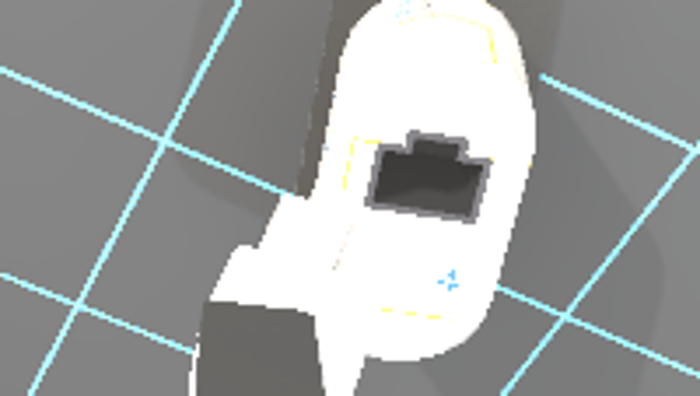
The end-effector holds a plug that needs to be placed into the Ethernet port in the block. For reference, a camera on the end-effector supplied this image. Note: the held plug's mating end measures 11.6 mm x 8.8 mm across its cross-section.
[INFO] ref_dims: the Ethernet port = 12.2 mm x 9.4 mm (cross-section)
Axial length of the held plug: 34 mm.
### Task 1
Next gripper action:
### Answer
Tilt the plug's tail end 11.9° to the right, pivoting on its tip. Shift the plug 11 mm to the right and 6 mm away from the viewer. Then push it straight in.
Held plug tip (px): (331, 231)
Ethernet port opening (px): (427, 183)
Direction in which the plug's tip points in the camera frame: [0.25, -0.59, 0.77]
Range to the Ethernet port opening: 20.7 cm
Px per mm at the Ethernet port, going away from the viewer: 7.3
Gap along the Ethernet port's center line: 20 mm
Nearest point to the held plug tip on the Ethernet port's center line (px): (435, 272)
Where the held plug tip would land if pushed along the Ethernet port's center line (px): (331, 144)
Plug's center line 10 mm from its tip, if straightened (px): (330, 279)
